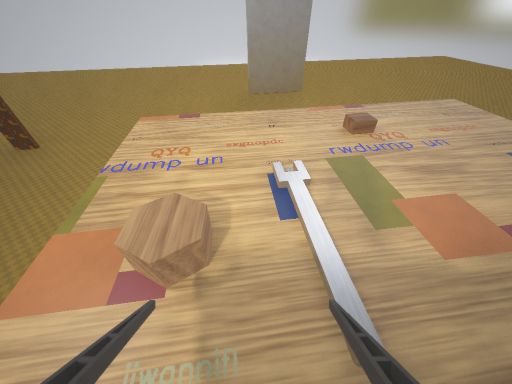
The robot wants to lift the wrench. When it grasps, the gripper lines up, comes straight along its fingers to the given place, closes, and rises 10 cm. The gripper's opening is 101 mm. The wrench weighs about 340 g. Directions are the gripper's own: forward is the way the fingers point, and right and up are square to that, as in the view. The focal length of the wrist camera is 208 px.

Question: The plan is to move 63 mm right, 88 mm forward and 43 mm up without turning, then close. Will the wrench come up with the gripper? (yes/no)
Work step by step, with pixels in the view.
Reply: Open fingertips: (261, 211) and (362, 211)
Their height above the table: 10 mm
Way in: clear.
The fingers overlap it by 3 mm from their tips.
Width at the pads: 17 mm
Once gripped, the pads press on it about 10° from head-on.
Weight: about 340 g
Center of mass: (309, 217)
The pads can hold that.
Answer: yes
